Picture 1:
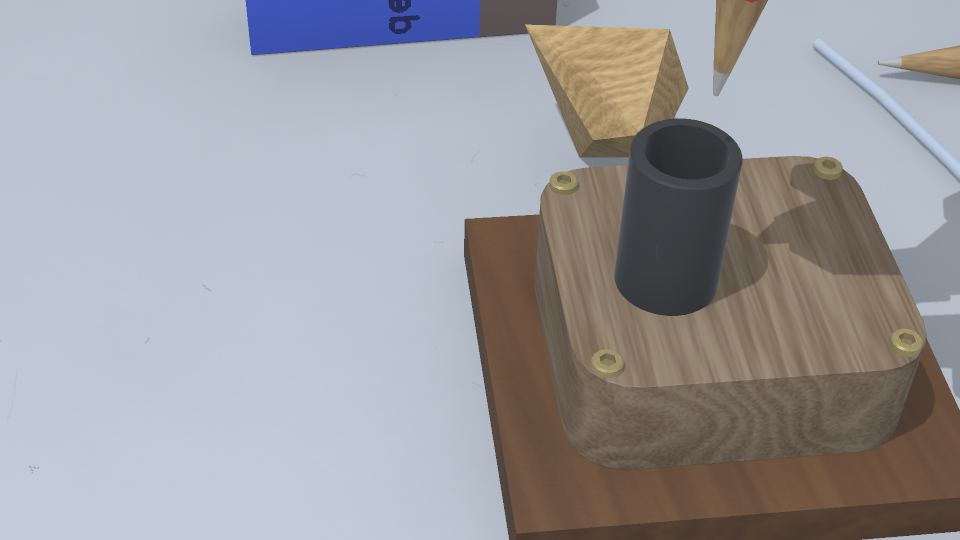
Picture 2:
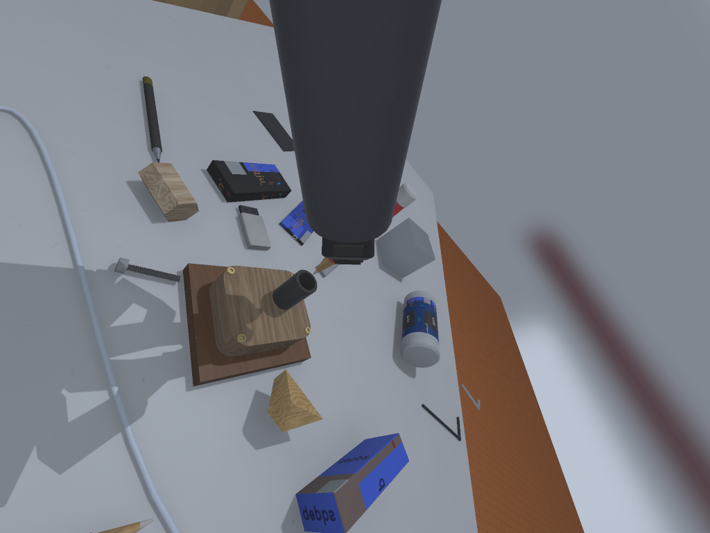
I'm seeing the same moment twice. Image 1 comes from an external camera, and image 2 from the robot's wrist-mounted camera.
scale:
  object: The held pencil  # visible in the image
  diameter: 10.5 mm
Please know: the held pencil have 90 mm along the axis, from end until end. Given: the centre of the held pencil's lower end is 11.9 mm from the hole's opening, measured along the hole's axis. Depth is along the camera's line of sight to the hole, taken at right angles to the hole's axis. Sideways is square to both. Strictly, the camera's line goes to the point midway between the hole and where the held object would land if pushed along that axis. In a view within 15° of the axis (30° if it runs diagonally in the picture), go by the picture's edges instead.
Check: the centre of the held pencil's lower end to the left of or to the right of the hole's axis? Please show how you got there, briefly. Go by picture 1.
Leading end at [715, 94], hole at [686, 151]
Gap along the axis ≈ 11.9 mm
Pushed straight in, it lands at [706, 148]
Its miss has a component of 19.1 px right
Scale that way ≈ 5.76 px/mm
Offset = 19.1 / 5.76 = 3.3 mm
Answer: Right

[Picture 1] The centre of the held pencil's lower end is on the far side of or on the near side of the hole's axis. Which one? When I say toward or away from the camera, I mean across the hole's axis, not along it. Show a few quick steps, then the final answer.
Picture 1: leading end at [715, 94], hole at [686, 151]
Picture 2: leading end at [313, 274], hole at [307, 281]
Let g be the gap along the axis, d the offset away from picture 1's camera, and s the offset to the right in picture 1
s ≈ 3.3 mm
In picture 1 it looks 10.3 mm out along the axis: 0.78 g + 0.62 d - 0.01 s = 10.3
In picture 2 it looks 6.6 mm out along the axis: 0.74 g - 0.5 d - 0.44 s = 6.6
Solving: g = 12.0 mm, d = 1.6 mm
Answer: Far side

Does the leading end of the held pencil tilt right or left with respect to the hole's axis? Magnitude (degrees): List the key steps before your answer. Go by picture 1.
Leading end at [715, 94]
10 mm back along its center line: [728, 46]
If it were straight, that would be at [724, 45]
The difference has a component of 4.3 px right
At about 6.12 px/mm, that's 4.3 / 6.12 = 0.7 mm
Its back end leans asin(0.7 / 10) = 4° that way, so its leading end points left
Answer: 4 deg left
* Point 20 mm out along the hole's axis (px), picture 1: [701, 57]
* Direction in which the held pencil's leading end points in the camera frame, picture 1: [-0.10, 0.70, 0.70]
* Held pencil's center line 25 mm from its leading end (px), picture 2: [335, 255]
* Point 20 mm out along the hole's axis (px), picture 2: [324, 268]
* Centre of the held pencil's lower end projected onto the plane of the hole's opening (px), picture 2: [303, 281]

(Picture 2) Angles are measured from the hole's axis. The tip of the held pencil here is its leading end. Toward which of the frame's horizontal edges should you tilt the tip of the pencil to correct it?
Toward the top edge
